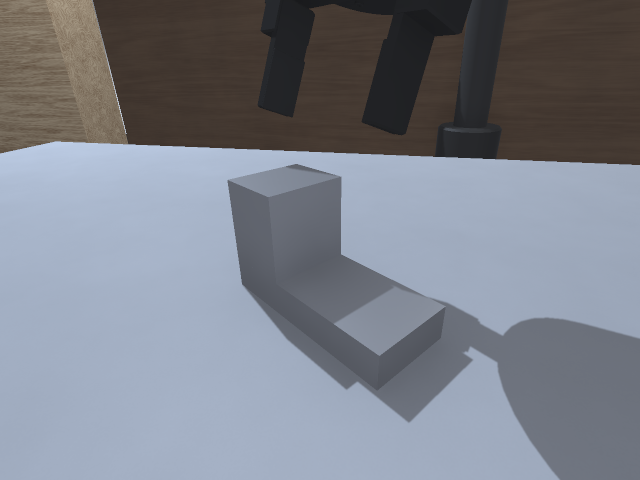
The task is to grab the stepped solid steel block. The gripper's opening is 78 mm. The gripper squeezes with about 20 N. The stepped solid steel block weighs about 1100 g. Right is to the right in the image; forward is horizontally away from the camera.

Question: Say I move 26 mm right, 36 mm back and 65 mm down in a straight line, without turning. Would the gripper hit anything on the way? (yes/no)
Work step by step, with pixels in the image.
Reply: Path of the gripper's tip: (320, 119) to (378, 268)
Height above the table: 86 mm to 21 mm
After 37 mm, a finger hits the stepped solid steel block at (296, 163).
Answer: yes
